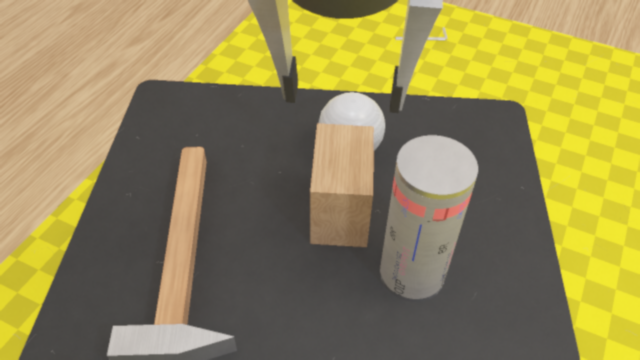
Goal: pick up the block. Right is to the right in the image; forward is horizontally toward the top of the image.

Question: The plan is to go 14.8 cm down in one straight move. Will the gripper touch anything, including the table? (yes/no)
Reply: yes
